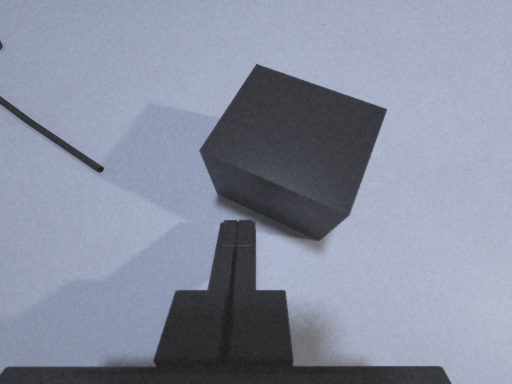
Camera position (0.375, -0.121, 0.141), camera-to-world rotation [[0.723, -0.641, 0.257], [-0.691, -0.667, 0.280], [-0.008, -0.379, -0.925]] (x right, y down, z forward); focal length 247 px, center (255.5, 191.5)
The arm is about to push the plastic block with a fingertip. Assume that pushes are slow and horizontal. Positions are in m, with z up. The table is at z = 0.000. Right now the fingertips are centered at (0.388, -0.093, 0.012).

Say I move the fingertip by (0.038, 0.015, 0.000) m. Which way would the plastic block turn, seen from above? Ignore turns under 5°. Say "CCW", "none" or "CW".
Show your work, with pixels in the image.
The push goes from (238, 234) to (270, 171).
In the image, it goes mostly up.
The center of mass is at (289, 157). Projected to the push's height, it's at (287, 169).
The push's line passes left of the center of mass.
Pushing up, left of the center of mass, turns it clockwise.
Answer: CW

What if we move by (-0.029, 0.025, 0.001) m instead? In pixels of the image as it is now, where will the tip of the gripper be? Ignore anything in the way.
(165, 237)
